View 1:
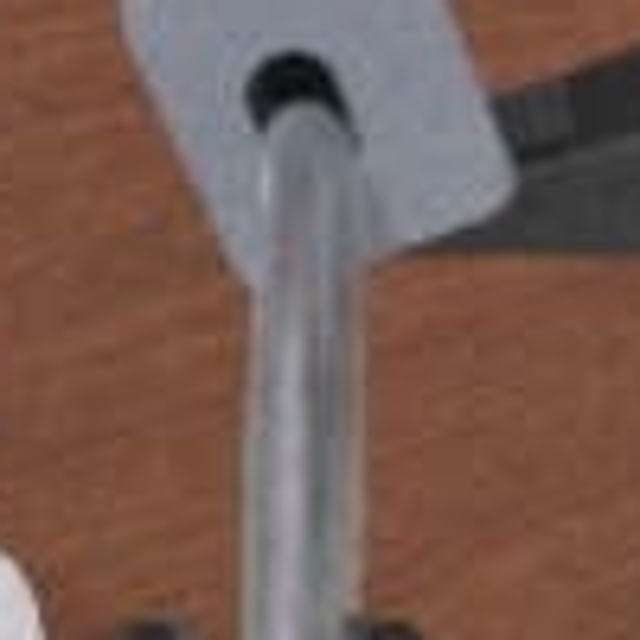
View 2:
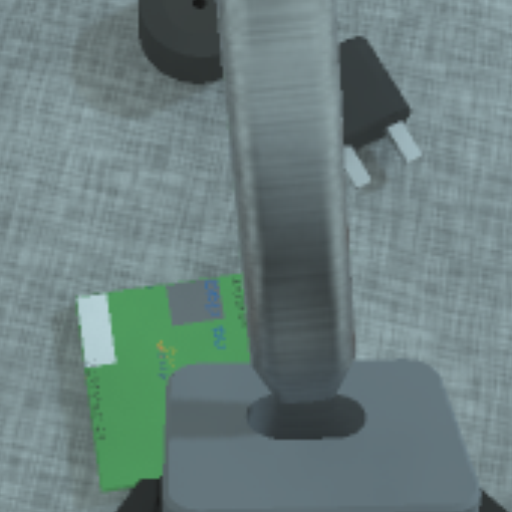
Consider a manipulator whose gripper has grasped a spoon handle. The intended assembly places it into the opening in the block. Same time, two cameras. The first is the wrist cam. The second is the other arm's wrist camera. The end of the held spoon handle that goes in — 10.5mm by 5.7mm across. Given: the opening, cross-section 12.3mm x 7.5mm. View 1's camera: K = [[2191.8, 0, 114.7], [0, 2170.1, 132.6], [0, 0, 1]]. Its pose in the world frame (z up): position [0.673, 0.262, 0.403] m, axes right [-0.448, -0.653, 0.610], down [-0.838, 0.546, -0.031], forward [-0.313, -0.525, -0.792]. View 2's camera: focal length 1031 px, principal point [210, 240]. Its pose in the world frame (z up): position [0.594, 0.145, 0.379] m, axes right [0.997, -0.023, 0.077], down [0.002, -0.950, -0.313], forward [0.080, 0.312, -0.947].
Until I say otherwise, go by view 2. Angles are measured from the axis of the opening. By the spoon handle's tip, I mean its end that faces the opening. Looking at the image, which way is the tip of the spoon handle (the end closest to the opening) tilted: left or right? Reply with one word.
right
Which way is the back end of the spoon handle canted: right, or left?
It's canted left.
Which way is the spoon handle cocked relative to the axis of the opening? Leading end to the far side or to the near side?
Near side
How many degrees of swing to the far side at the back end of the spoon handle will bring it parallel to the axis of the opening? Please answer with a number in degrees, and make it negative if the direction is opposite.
-8
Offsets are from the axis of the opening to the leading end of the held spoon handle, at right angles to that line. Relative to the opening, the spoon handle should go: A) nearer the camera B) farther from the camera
B
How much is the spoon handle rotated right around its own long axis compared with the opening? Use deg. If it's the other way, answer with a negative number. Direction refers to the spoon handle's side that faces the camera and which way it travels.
1
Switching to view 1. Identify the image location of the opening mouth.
[302, 119]
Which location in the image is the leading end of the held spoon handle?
[316, 134]
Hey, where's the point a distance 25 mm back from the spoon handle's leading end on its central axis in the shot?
[310, 324]
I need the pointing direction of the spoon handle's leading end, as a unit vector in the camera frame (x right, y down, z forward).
[0.10, -0.52, 0.85]
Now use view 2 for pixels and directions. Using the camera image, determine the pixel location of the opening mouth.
[305, 415]
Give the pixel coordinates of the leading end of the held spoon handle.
[305, 393]
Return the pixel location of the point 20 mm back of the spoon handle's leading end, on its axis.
[291, 203]
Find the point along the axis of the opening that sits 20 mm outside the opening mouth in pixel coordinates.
[311, 243]
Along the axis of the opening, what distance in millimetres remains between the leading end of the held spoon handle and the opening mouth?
3 mm
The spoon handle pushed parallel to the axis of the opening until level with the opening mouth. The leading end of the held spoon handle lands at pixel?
[304, 420]
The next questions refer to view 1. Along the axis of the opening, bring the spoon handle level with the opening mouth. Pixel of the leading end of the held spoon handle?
[312, 117]
